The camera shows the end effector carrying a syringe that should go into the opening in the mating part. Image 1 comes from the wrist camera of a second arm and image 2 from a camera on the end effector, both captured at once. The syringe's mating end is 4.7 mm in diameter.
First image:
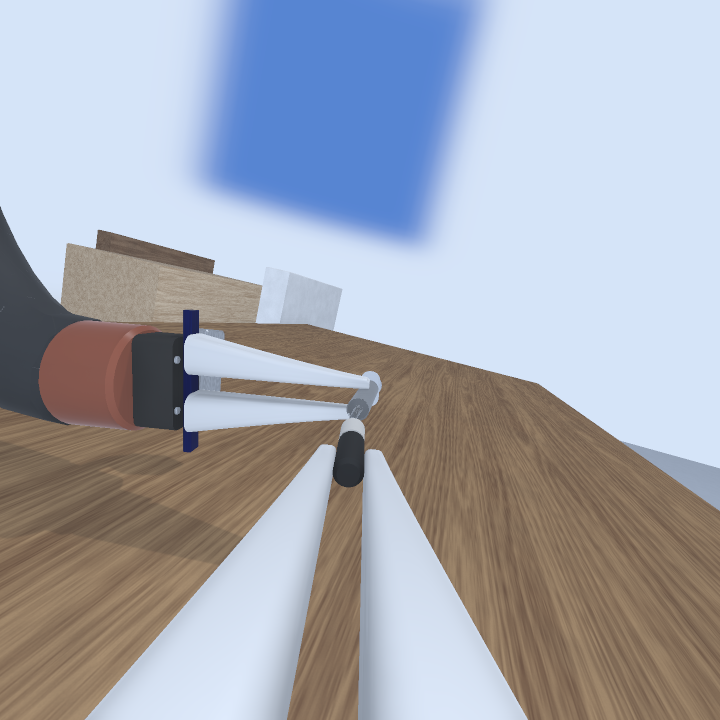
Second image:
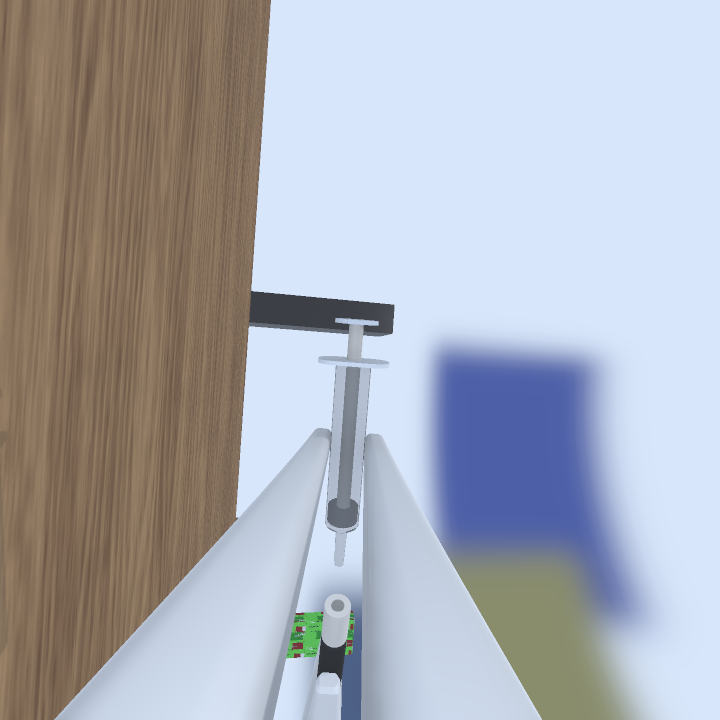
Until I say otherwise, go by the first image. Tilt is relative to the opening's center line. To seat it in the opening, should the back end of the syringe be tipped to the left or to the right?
left
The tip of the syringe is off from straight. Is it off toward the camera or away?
toward
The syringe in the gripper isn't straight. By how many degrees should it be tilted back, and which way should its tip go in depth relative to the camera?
1.8°, tip away from the camera
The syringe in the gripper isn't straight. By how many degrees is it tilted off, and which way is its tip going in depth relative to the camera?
1.8°, tip toward the camera
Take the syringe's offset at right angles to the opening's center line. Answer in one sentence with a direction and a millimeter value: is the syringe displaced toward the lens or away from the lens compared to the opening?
It is displaced 2 mm away from the lens.
